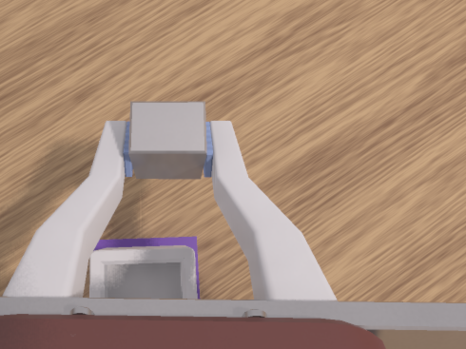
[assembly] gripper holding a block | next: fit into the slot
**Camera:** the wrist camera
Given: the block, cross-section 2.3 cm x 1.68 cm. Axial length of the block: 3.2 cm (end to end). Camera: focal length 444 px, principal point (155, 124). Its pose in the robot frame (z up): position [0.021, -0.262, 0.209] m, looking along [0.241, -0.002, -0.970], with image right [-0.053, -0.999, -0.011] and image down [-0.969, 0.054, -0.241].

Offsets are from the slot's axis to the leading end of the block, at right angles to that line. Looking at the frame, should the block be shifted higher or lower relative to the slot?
Lower

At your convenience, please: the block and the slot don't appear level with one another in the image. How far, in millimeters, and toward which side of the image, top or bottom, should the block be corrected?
Toward the bottom, 48.7 mm

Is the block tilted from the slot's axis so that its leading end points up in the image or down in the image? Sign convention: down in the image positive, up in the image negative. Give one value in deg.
7

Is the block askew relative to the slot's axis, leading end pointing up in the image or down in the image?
down

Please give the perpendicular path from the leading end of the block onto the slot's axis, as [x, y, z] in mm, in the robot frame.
[-48.1, 11.8, 0.0]

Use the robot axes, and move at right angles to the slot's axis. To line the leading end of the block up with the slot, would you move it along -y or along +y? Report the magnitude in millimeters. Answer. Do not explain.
+y, 11.8 mm

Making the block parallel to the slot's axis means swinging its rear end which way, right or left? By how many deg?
right, 1 deg

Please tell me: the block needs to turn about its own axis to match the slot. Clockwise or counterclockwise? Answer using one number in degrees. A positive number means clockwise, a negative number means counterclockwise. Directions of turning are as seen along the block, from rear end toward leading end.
-2

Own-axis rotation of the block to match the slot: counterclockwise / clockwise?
counterclockwise

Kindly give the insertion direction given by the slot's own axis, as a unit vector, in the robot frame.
[0.00, 0.00, -1.00]

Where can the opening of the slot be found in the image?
(143, 295)

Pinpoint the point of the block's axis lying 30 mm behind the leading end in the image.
(167, 128)

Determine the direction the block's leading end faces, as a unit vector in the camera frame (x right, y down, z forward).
[0.04, 0.36, 0.93]

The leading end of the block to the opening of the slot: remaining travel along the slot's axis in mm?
Unclear from nearly end-on: about 0 to 11 mm. A look from the side would help.

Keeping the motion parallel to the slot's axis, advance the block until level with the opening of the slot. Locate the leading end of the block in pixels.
(168, 160)
